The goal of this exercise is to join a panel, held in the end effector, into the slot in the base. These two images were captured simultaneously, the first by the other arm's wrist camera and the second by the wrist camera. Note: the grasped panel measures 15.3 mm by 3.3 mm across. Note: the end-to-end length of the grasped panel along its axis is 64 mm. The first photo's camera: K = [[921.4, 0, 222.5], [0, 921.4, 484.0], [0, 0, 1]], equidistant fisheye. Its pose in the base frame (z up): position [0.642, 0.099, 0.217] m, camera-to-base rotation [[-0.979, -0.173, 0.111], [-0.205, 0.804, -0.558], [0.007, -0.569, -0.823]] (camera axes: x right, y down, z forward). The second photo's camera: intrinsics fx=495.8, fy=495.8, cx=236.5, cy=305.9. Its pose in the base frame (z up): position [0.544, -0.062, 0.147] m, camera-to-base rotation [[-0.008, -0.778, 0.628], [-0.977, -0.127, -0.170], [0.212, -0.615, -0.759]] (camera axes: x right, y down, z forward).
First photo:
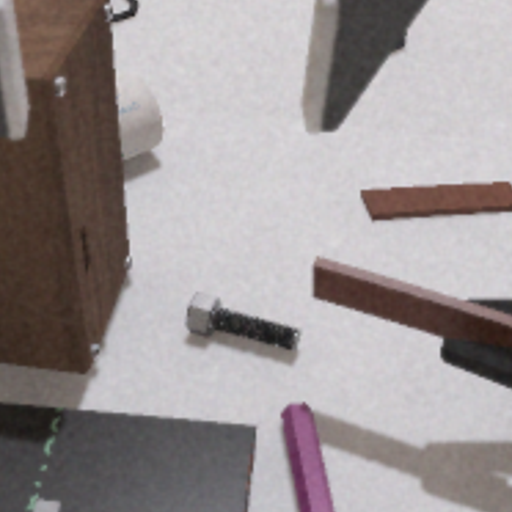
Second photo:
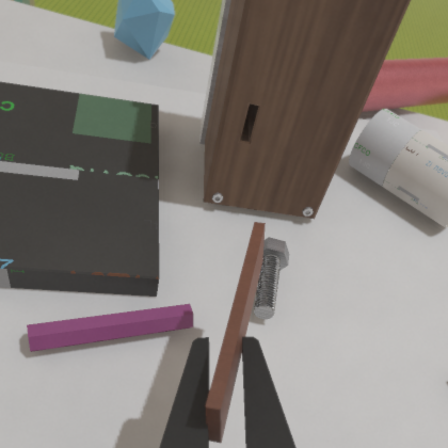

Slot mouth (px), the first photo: (86, 248)
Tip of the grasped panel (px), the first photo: (314, 277)
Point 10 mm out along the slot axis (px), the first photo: (119, 252)
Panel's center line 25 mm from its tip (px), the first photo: (400, 303)
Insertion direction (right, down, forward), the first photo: [-0.98, -0.16, 0.10]
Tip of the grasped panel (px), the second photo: (258, 241)
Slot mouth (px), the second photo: (249, 124)
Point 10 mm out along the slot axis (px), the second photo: (250, 139)
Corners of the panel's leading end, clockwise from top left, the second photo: (254, 221), (265, 222), (262, 261), (252, 259)
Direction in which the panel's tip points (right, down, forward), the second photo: [0.19, -0.73, 0.66]
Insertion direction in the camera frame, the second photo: [-0.03, -0.78, 0.62]
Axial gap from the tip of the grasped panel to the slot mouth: 66 mm
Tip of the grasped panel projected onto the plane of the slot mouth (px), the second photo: (249, 124)
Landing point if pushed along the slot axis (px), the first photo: (86, 248)

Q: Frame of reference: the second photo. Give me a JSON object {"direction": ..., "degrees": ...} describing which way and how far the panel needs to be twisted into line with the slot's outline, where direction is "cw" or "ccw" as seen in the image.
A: {"direction": "cw", "degrees": 12}

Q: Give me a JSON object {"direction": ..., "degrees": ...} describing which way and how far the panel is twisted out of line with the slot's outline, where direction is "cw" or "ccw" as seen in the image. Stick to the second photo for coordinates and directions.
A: {"direction": "ccw", "degrees": 12}

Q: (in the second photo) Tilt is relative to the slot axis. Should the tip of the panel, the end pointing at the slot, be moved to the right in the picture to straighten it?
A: No

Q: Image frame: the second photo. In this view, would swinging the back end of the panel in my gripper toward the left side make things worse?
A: Yes

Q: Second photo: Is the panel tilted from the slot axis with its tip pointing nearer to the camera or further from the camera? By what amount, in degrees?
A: 5° further

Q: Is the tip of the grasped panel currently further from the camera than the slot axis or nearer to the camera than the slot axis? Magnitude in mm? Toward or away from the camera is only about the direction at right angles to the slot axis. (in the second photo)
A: 0 mm

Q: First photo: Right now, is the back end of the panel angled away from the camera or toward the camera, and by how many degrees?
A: Toward the camera, 10 degrees

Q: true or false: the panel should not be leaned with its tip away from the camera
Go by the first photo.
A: true

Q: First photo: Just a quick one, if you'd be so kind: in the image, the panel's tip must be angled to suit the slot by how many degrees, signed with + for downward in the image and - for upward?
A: +8°

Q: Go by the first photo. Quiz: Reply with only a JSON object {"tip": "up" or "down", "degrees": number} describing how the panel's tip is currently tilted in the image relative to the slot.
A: {"tip": "up", "degrees": 8}
